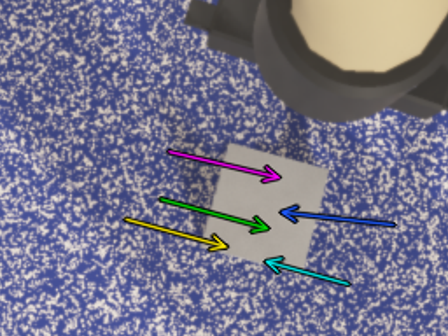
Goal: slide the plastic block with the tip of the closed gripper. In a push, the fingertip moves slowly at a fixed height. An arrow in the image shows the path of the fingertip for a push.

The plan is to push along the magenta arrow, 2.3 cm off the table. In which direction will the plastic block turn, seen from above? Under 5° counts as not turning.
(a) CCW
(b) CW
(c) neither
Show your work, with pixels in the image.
The push goes from (169, 151) to (278, 177).
In the image, it goes mostly right.
The center of mass is at (261, 210).
The push's line passes above the center of mass.
Pushing right, above the center of mass, turns it clockwise.
Answer: b
